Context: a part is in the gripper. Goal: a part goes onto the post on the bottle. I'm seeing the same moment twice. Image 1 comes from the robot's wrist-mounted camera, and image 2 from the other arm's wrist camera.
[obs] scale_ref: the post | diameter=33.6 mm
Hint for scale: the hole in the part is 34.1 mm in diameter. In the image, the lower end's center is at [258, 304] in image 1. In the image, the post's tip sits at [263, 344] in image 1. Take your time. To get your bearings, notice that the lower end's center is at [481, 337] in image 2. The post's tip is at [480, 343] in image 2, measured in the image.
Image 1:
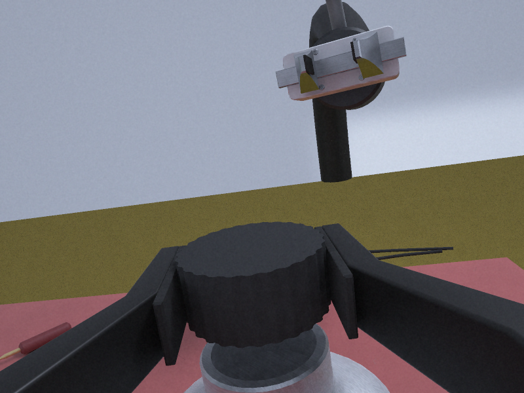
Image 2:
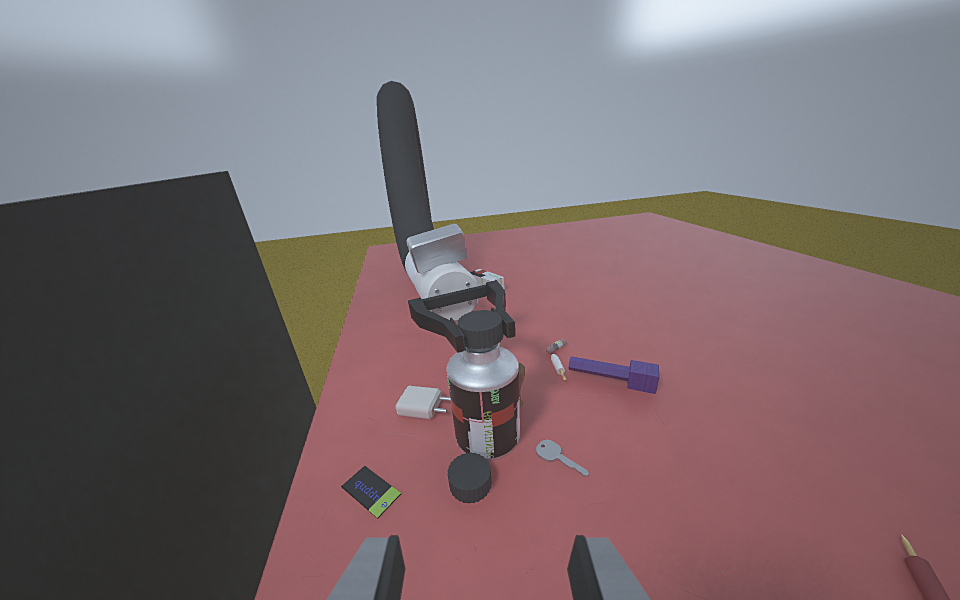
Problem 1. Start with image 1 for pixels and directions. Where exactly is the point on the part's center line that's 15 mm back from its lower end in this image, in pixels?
[250, 251]
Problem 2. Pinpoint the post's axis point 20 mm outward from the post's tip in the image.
[251, 273]
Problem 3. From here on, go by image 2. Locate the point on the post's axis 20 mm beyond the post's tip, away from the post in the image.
[479, 323]
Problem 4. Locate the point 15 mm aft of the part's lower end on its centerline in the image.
[479, 322]
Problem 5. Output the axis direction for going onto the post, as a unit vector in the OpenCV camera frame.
[0.07, 0.89, 0.45]
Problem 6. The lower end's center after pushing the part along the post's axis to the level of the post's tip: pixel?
[482, 345]
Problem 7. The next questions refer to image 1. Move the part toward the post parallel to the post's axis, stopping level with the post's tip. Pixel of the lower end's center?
[263, 334]
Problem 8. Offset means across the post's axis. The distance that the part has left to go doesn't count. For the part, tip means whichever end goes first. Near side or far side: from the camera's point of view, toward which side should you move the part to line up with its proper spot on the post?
Near side
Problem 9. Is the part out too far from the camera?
Yes
